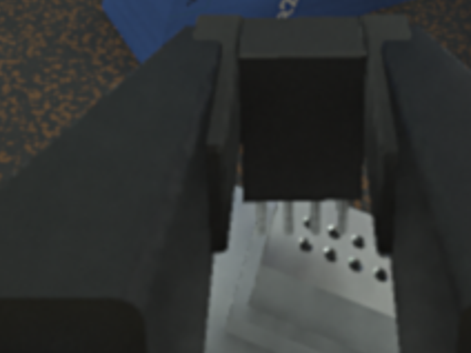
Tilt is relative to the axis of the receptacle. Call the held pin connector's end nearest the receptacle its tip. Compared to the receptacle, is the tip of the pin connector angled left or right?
Right.
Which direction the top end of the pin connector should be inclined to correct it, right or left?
It should be inclined to the right.
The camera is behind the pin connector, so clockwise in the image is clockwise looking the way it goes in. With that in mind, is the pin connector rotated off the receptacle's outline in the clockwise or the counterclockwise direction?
It's rotated off in the counterclockwise direction.
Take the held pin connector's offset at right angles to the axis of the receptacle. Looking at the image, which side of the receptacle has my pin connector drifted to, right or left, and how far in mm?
Left, 6.5 mm
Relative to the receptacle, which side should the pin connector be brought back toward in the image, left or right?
Right
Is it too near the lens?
Yes
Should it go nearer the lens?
No
